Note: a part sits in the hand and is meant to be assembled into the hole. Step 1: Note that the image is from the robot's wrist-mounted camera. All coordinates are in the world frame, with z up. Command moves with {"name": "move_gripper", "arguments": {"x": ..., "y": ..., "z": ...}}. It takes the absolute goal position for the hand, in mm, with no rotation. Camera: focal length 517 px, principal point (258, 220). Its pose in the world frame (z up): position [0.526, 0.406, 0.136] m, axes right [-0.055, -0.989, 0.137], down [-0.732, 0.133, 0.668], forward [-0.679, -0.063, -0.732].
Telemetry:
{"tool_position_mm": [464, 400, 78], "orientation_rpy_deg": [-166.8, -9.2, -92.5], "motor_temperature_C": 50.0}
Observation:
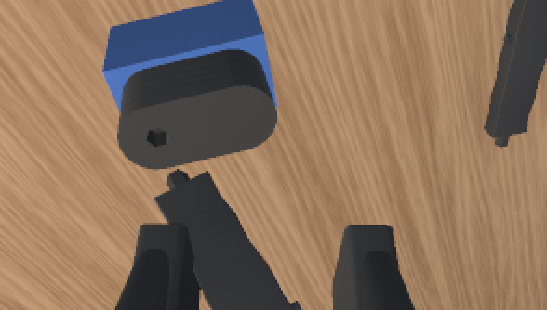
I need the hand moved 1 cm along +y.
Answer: {"name": "move_gripper", "arguments": {"x": 464, "y": 410, "z": 78}}

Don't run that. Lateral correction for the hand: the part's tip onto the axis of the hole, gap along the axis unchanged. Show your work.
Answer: Now at [464, 400, 78]
Move by [2, 3, 0]
x: 464 + 2 = 466
y: 400 + 3 = 403
z: 78 + 0 = 78
=> {"name": "move_gripper", "arguments": {"x": 466, "y": 403, "z": 78}}
